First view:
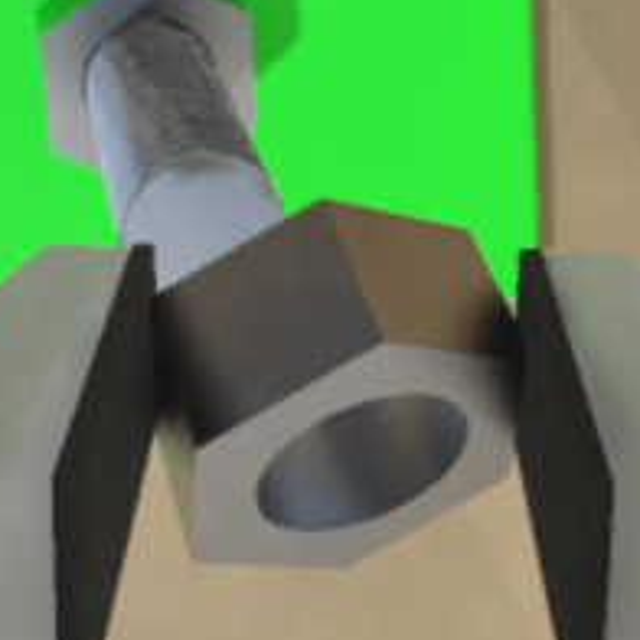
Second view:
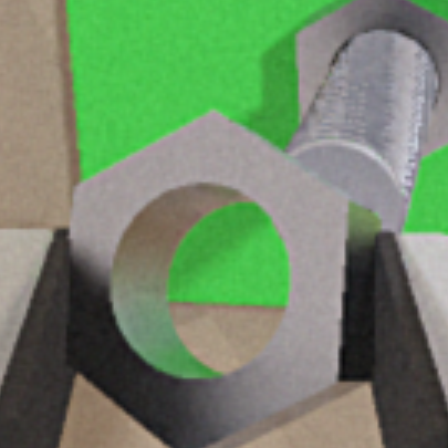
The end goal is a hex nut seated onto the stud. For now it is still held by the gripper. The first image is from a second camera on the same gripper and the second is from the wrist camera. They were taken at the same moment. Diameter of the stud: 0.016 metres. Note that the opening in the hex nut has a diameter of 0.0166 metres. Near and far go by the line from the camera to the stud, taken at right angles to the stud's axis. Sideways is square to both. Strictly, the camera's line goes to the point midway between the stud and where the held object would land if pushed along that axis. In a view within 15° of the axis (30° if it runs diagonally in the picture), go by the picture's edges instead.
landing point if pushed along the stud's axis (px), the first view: (263, 222)
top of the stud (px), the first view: (204, 234)
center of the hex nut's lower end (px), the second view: (247, 288)
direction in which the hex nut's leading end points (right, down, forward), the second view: [0.32, 0.26, 0.91]
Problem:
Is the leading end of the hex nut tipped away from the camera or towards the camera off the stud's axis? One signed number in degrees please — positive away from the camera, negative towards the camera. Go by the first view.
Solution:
-29
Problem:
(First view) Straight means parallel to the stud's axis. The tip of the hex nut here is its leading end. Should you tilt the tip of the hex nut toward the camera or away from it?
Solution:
away
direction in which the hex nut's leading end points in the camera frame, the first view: [-0.32, -0.63, 0.71]
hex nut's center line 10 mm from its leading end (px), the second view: (212, 281)
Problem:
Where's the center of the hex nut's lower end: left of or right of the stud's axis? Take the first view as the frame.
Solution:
right
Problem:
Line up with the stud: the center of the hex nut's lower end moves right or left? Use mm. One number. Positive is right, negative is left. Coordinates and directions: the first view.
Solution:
-5.4
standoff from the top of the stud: 20.8 mm
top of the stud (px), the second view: (335, 206)
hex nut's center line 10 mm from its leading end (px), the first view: (348, 424)
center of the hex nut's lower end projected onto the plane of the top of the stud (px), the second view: (286, 207)
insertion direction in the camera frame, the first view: [-0.22, -0.21, 0.95]
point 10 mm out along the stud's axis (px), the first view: (219, 277)
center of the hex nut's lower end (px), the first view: (307, 318)
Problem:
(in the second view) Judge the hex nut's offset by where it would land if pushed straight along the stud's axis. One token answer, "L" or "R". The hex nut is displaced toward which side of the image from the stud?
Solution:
L
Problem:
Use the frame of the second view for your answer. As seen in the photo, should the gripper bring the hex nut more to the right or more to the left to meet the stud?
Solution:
It should bring it more to the right.
